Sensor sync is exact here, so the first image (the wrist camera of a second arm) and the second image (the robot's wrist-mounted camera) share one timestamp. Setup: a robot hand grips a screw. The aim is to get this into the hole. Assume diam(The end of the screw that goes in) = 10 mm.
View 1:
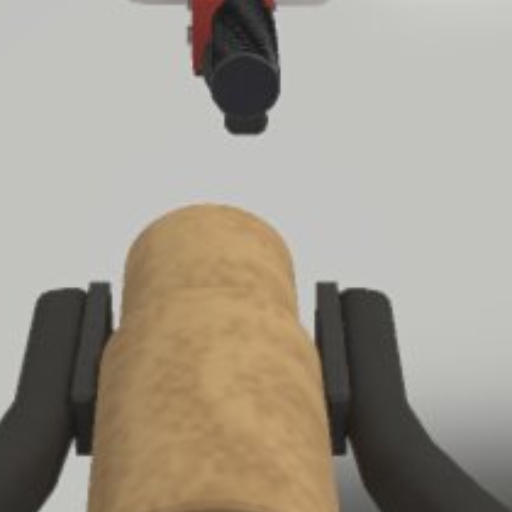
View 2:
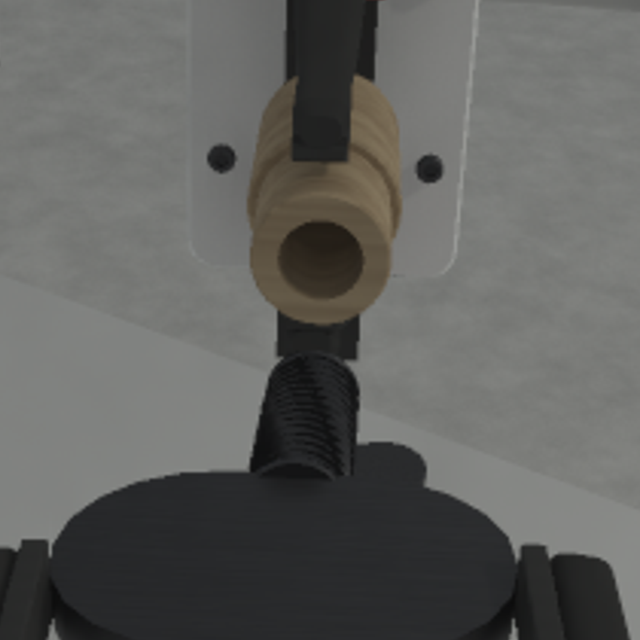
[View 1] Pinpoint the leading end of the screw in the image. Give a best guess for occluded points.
[244, 87]
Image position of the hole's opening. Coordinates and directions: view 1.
[209, 274]
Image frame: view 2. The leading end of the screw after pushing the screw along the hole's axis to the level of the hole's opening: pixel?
[324, 222]
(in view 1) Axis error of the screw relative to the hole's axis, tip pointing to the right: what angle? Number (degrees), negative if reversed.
-1.1
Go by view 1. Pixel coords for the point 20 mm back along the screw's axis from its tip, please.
[243, 32]
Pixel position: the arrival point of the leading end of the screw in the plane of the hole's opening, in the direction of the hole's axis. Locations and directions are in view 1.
[257, 271]
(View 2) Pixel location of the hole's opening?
[320, 261]
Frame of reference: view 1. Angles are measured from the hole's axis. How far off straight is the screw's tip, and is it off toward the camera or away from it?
2.2°, toward the camera
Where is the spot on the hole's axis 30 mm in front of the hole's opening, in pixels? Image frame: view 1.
[207, 141]
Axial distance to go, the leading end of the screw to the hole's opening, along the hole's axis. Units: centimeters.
4.46 cm
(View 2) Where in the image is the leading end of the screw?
[313, 391]
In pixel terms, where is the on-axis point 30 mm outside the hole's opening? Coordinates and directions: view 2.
[313, 370]
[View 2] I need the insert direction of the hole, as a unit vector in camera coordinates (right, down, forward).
[0.02, -0.55, 0.84]
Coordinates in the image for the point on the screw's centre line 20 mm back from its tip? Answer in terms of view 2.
[298, 489]
